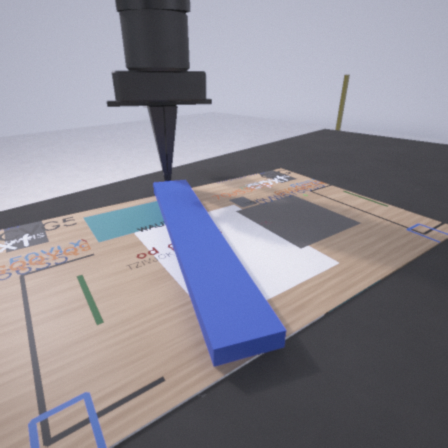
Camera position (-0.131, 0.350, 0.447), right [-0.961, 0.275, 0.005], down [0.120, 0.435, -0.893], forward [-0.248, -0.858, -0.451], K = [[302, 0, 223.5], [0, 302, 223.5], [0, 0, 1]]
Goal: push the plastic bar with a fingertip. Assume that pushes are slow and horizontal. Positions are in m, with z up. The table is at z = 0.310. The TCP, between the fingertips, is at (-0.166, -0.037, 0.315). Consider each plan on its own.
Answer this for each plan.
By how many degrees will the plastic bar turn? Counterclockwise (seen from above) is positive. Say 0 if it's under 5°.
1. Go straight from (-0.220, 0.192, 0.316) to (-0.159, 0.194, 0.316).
-15
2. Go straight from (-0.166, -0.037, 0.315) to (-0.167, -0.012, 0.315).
0
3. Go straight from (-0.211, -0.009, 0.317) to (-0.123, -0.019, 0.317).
21
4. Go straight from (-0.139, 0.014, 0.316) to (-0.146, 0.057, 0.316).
0
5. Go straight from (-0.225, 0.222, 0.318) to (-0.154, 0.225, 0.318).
-15
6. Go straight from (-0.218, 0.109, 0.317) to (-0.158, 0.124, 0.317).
-12
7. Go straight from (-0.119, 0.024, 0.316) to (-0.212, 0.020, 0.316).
-24
